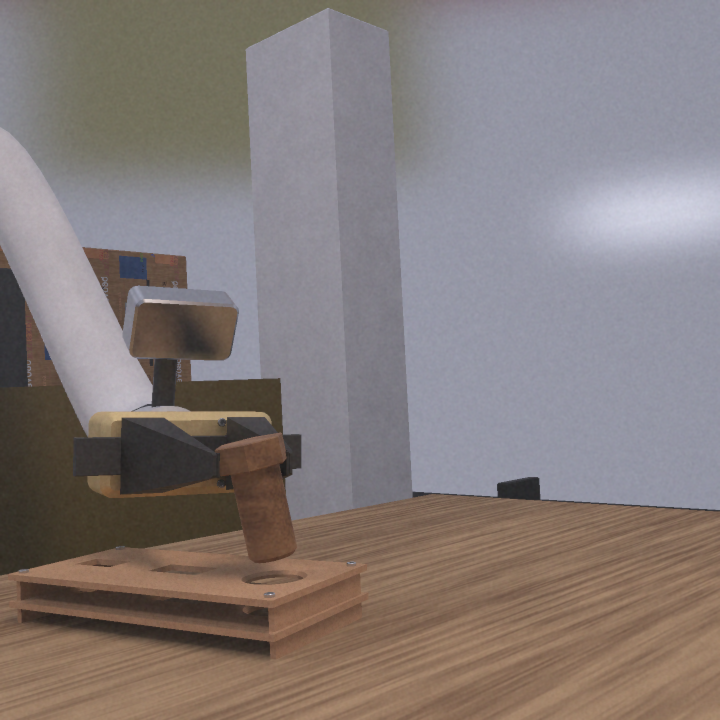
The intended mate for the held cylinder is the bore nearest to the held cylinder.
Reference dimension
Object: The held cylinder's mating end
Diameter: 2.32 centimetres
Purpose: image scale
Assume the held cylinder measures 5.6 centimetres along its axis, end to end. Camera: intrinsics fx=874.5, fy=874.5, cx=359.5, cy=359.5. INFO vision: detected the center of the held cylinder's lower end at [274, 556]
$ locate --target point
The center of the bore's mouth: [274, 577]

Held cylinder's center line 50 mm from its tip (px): [251, 452]
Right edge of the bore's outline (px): [303, 575]
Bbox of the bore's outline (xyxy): [245, 571, 303, 583]
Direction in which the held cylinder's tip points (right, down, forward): [0.21, 0.98, 0.01]
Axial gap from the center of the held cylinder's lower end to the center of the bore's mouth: 9.6 mm
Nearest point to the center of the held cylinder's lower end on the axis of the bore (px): [273, 556]
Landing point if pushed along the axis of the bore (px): [275, 577]
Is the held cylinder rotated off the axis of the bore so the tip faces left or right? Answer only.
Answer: Right
